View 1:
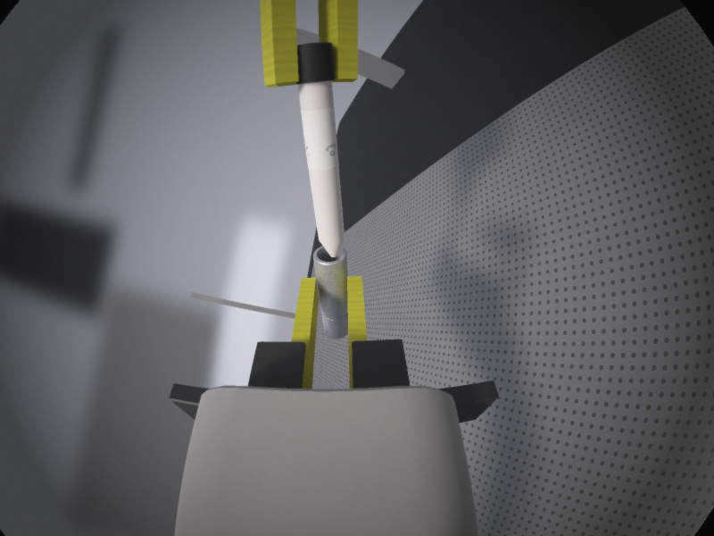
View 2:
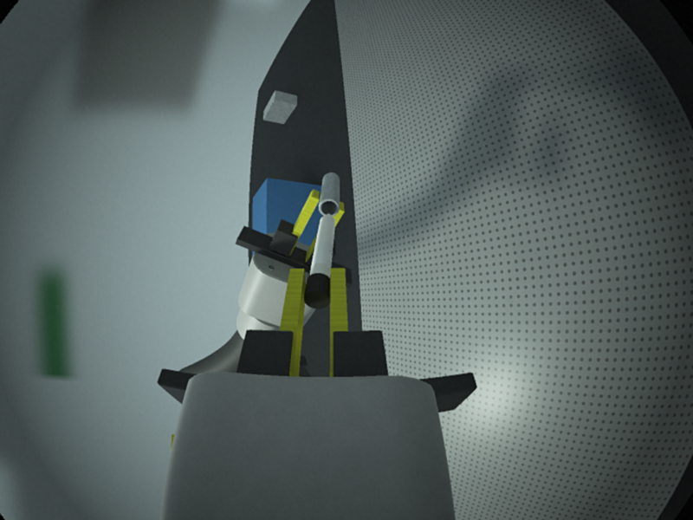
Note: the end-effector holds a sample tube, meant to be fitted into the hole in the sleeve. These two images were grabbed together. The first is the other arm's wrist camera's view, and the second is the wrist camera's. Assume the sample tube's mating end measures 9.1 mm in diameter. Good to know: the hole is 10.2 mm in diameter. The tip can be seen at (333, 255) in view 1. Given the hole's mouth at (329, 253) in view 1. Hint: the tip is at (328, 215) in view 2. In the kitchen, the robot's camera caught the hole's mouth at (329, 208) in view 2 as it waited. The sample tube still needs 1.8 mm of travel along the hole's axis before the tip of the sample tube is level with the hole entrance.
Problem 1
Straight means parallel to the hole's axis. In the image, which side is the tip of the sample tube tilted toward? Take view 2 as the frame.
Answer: Right
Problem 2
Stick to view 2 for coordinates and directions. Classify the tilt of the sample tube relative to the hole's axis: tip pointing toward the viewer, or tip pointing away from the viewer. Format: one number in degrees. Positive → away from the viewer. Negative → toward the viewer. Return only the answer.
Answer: 0
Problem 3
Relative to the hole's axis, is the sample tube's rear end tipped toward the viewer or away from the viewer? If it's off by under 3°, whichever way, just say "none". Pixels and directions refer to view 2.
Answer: none
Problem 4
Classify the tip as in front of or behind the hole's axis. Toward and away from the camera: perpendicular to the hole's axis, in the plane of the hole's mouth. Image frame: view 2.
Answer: Behind
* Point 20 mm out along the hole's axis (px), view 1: (326, 207)
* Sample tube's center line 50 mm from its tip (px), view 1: (318, 116)
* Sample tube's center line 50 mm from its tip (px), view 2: (321, 267)
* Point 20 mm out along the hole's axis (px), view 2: (327, 224)
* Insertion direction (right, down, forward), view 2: [0.00, -0.65, 0.76]
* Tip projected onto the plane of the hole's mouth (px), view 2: (328, 213)
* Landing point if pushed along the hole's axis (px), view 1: (334, 259)
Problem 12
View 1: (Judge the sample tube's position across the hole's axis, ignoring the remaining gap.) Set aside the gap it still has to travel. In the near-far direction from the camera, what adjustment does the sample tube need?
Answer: Move it farther from the camera.
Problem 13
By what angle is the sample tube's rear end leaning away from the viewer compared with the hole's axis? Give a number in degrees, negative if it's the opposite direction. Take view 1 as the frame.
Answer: -1
